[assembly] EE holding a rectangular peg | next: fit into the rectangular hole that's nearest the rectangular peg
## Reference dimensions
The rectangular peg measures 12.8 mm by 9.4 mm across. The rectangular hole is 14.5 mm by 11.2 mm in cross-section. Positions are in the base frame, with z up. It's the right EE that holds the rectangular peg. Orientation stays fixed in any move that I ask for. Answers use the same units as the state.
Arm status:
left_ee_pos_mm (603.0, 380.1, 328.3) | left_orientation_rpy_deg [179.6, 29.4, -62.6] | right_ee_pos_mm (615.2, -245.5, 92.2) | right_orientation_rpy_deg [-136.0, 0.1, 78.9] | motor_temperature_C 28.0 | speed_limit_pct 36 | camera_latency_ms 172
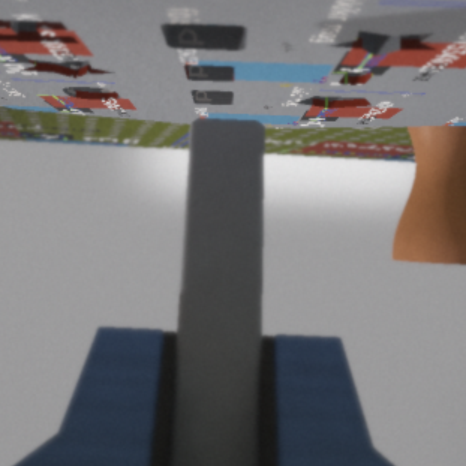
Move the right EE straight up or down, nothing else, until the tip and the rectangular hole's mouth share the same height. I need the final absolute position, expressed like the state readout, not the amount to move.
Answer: (615.2, -245.5, 79.0)
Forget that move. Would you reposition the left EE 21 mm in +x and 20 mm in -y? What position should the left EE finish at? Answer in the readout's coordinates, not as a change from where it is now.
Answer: (624.0, 360.1, 328.3)
